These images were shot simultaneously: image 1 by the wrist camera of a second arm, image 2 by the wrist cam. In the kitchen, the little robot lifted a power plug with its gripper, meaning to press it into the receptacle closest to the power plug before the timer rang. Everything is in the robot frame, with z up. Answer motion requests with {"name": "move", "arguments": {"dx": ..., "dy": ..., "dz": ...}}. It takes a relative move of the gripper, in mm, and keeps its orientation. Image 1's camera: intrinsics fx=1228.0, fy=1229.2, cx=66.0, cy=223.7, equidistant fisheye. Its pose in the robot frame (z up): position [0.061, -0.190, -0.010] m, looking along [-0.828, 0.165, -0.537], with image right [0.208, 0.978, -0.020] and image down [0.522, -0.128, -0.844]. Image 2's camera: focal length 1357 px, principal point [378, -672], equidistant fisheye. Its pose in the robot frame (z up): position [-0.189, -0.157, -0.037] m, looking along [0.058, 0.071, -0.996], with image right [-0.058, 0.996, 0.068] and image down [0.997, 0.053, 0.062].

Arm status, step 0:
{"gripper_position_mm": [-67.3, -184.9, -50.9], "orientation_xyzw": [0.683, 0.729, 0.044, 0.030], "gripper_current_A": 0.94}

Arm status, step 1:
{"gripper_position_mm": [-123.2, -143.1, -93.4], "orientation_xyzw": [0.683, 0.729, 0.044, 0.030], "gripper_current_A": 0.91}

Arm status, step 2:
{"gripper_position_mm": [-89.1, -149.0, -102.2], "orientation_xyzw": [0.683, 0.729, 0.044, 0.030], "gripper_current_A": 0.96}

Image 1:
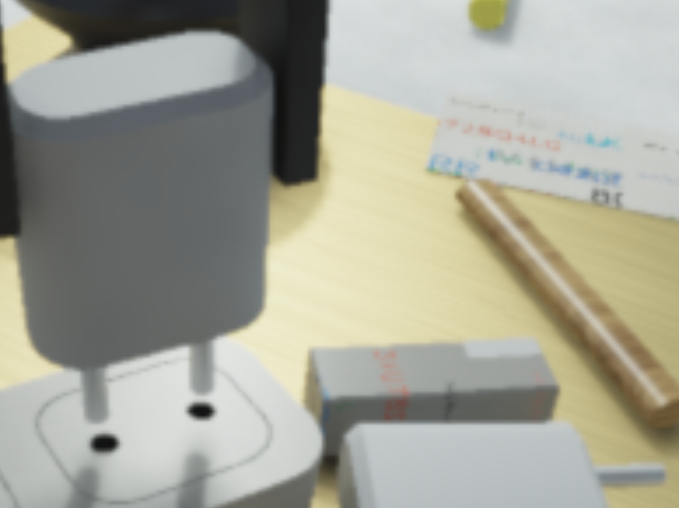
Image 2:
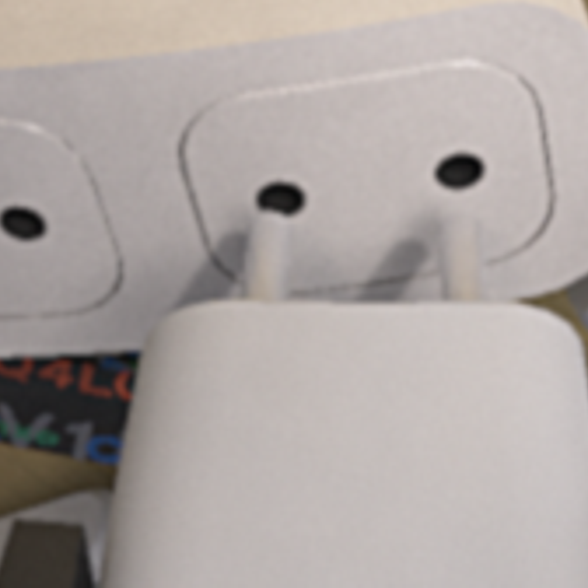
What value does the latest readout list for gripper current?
0.96 A

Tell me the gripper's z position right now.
-102.2 mm

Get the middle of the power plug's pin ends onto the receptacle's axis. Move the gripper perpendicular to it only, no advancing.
{"name": "move", "arguments": {"dx": -0.4, "dy": 0.9, "dz": 0.0}}

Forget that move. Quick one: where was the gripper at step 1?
[-123.2, -143.1, -93.4]
